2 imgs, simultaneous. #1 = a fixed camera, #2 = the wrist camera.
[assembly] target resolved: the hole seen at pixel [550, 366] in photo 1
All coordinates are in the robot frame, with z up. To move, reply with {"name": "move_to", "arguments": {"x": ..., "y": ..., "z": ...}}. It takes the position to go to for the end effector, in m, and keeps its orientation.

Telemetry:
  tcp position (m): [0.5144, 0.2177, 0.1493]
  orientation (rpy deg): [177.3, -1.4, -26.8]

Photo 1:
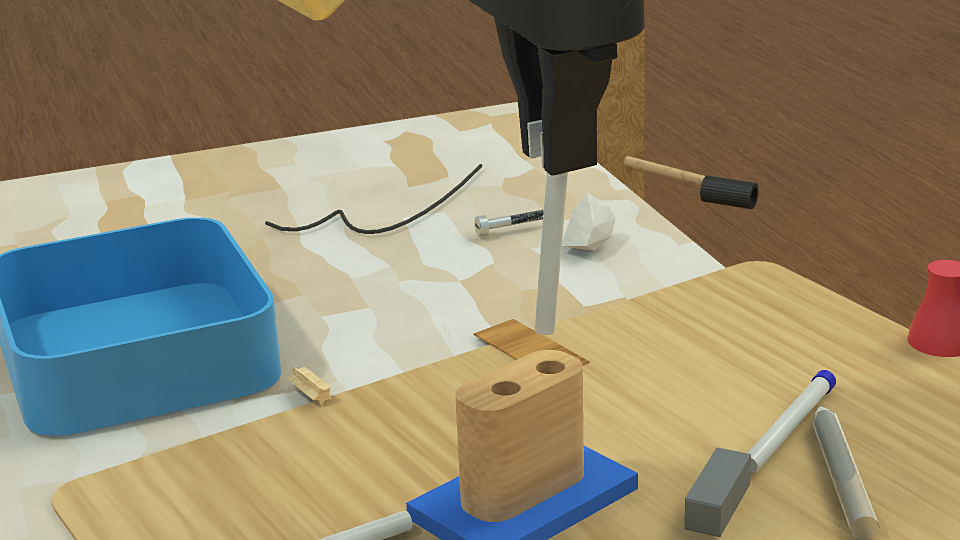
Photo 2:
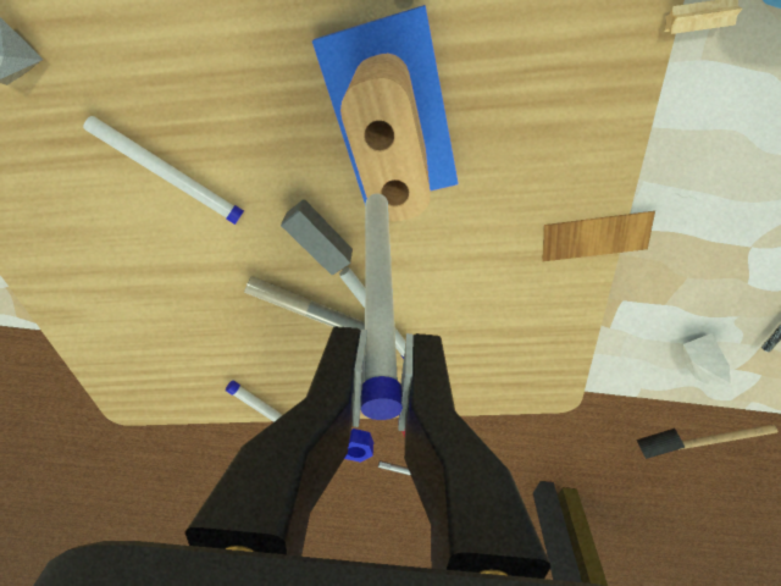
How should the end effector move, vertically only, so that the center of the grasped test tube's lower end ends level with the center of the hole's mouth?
{"name": "move_to", "arguments": {"x": 0.5144, "y": 0.2177, "z": 0.1289}}
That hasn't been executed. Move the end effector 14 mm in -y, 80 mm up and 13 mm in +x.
{"name": "move_to", "arguments": {"x": 0.5274, "y": 0.2037, "z": 0.2293}}
